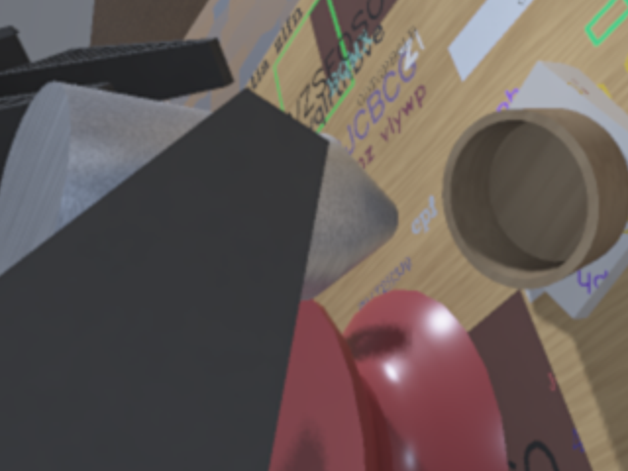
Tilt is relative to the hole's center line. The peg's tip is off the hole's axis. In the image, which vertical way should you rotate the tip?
Up

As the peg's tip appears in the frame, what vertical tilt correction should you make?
Tip tilted up

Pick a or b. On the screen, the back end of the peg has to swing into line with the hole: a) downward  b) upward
a

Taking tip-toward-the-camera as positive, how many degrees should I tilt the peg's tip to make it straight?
-7 degrees

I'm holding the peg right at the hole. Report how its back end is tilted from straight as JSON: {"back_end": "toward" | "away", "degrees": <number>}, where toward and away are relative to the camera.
{"back_end": "away", "degrees": 7}

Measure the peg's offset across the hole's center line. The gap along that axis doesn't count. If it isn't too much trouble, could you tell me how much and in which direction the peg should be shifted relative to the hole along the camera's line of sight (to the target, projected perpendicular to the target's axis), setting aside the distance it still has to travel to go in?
17.0 mm toward the camera

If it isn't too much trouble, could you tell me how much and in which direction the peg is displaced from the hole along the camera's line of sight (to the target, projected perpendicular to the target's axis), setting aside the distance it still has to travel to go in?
17.0 mm away from the camera

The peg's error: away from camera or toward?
Away from the camera.
